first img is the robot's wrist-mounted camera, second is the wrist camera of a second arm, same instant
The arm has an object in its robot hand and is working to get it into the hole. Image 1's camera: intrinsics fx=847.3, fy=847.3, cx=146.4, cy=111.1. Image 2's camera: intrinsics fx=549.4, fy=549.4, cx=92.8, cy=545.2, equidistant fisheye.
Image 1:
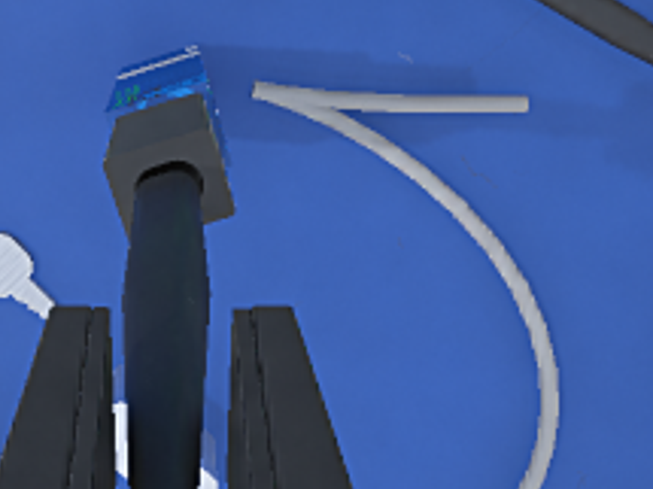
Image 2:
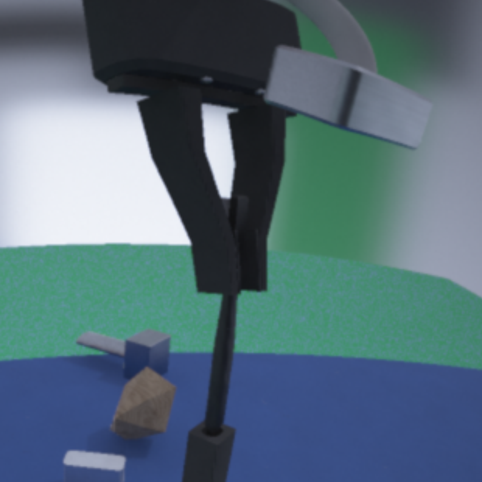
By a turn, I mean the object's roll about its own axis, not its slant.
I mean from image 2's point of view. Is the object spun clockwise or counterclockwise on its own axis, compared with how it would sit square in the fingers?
counterclockwise
